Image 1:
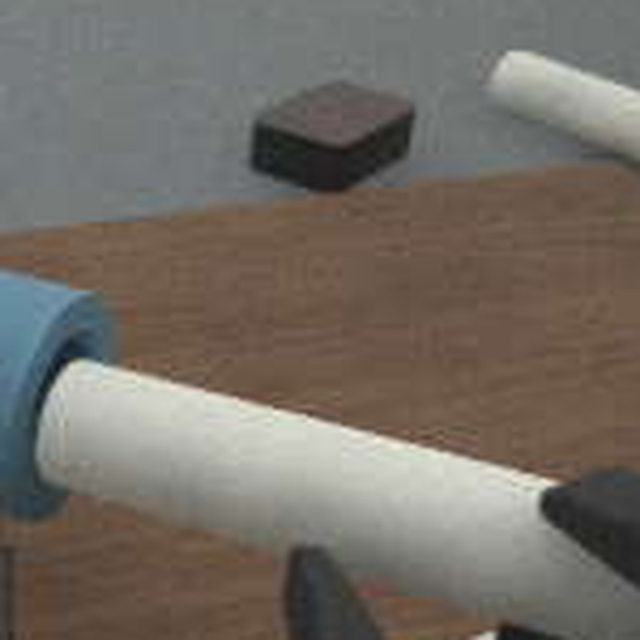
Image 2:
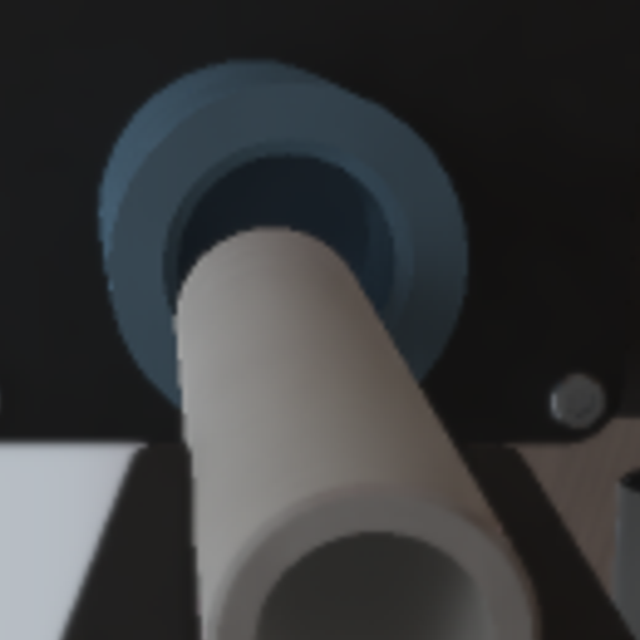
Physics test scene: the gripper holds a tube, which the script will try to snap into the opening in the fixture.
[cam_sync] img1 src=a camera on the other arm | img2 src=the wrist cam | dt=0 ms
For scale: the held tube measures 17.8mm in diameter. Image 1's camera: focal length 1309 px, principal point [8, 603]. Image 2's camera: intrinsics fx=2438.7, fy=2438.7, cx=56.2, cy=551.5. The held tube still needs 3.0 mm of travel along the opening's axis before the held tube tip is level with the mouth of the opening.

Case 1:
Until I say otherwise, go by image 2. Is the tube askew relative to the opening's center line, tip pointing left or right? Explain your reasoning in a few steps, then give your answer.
Tip at [270, 322]
50 mm back along its center line: [306, 435]
If it were straight, that would be at [327, 422]
The difference has a component of 21.3 px left
At about 13.54 px/mm, that's 21.3 / 13.54 = 1.6 mm
Its tail end leans asin(1.6 / 50) = 2° that way, so its tip points right
So: right
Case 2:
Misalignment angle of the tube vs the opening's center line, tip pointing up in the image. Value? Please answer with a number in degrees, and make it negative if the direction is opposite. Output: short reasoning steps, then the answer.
Tip at [270, 322]
50 mm back along its center line: [306, 435]
If it were straight, that would be at [327, 422]
The difference has a component of 12.7 px down in the image
At about 13.32 px/mm, that's 12.7 / 13.32 = 1.0 mm
Its tail end leans asin(1.0 / 50) = 1° that way, so its tip points up in the image
So: +1
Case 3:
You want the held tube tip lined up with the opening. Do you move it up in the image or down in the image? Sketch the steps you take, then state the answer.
Tip at [270, 322], opening at [287, 265]
Gap along the axis ≈ 3.0 mm
Pushed straight in, it lands at [267, 318]
Its miss has a component of 52.4 px down in the image
Scale that way ≈ 10.53 px/mm
Offset = 52.4 / 10.53 = 5.0 mm
So: up
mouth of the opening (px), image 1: [65, 410]
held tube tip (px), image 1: [67, 422]
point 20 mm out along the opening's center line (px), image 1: [192, 448]
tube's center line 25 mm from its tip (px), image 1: [233, 468]
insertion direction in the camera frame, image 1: [-0.87, -0.32, 0.37]
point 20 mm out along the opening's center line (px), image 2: [309, 294]
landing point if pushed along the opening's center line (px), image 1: [49, 416]
